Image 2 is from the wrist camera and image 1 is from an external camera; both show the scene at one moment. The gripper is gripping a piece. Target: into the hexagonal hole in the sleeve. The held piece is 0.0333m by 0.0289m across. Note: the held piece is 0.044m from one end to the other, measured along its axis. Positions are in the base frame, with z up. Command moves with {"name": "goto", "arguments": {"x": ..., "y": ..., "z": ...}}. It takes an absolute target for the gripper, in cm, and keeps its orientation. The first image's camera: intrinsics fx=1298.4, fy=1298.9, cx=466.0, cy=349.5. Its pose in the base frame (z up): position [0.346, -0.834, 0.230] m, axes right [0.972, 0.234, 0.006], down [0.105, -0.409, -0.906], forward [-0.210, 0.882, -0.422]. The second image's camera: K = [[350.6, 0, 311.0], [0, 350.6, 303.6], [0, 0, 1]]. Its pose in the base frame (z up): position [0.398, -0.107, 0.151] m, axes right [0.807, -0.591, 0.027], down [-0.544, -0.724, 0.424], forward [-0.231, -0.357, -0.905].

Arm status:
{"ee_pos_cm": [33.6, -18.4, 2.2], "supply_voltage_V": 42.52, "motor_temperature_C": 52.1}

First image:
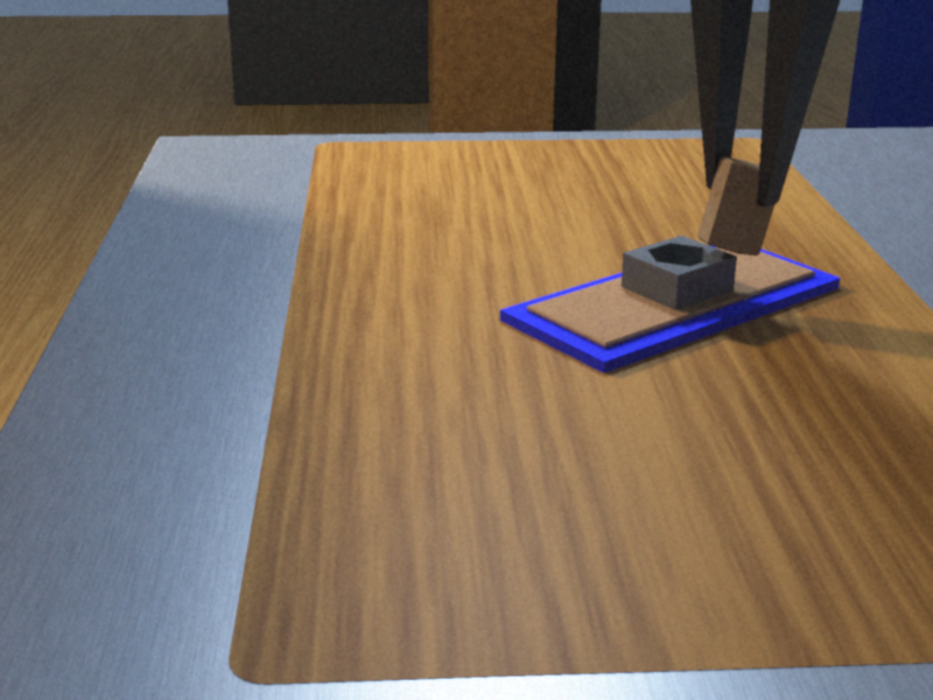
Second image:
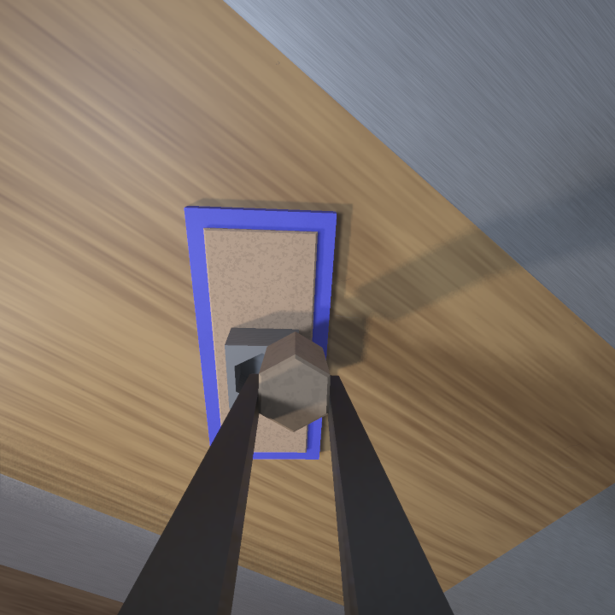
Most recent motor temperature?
52.1 C
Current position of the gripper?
[33.6, -18.4, 2.2]
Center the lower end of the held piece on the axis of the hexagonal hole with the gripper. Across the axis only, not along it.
{"name": "goto", "arguments": {"x": 31.2, "y": -18.6, "z": 2.2}}
